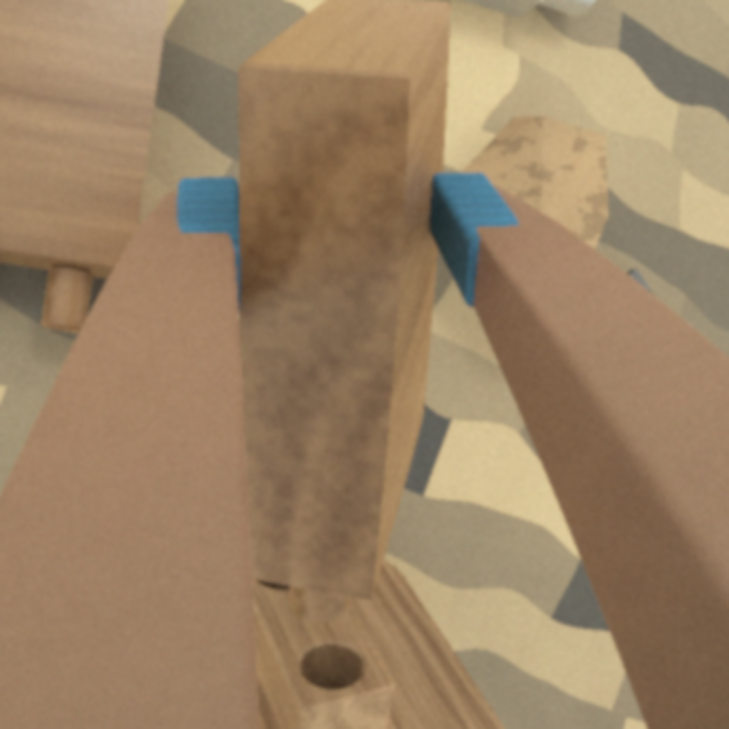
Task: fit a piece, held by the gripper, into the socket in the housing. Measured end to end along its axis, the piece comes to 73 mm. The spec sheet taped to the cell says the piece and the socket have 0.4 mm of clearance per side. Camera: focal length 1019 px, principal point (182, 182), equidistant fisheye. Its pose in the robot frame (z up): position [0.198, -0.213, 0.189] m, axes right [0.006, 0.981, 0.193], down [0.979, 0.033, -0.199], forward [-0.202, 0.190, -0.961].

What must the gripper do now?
Roll the piece 34° counterclockwise, as seen from its back end. Move the piece 4 mm left and 2 mm towards the camera. Then guide it straight in.

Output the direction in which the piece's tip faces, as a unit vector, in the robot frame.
[0.86, 0.12, -0.50]

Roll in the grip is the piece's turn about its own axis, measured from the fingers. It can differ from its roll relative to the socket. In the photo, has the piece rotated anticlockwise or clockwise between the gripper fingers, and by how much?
It has rotated 18° clockwise between the fingers.

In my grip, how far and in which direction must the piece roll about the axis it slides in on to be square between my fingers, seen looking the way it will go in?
18° counterclockwise

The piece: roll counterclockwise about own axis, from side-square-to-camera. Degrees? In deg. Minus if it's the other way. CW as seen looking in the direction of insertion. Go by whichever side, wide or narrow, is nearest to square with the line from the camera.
-10

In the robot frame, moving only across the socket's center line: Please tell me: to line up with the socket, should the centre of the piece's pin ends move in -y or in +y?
-y

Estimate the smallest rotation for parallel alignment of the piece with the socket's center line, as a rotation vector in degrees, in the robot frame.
[0, 0, 0]

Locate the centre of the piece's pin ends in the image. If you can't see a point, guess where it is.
(337, 554)

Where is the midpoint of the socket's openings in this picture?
(306, 614)

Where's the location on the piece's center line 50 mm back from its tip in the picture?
(356, 223)

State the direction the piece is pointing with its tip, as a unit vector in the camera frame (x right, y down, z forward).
[0.03, 0.94, 0.33]

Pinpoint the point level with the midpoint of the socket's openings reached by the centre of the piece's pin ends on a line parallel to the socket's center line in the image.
(333, 608)

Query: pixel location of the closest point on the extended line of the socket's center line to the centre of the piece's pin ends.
(309, 560)

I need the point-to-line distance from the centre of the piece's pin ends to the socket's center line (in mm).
4 mm
